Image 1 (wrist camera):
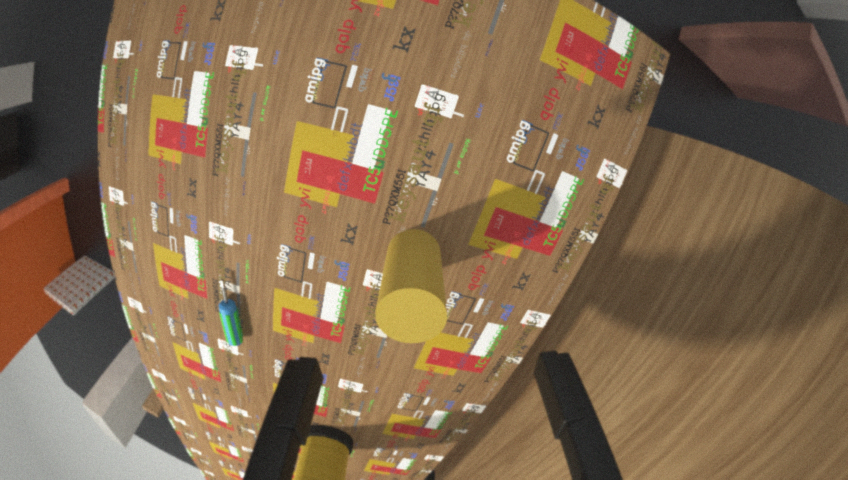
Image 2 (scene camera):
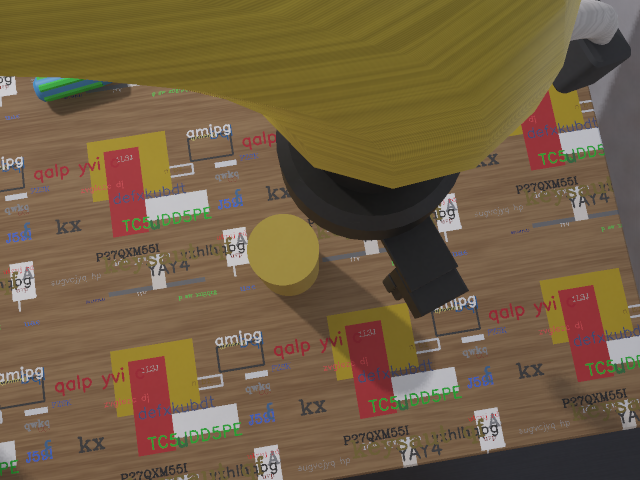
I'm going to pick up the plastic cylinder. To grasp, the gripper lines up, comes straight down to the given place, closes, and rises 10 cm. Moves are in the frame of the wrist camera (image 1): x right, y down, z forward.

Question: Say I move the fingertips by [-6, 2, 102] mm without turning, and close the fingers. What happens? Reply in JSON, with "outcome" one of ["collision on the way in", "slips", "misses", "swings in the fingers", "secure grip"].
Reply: {"outcome": "secure grip"}
